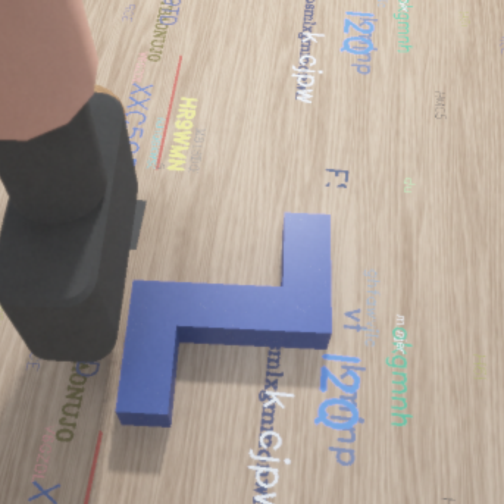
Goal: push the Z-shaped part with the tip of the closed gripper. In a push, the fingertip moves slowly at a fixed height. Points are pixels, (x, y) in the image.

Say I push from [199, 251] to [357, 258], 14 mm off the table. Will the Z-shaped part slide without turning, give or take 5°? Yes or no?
No
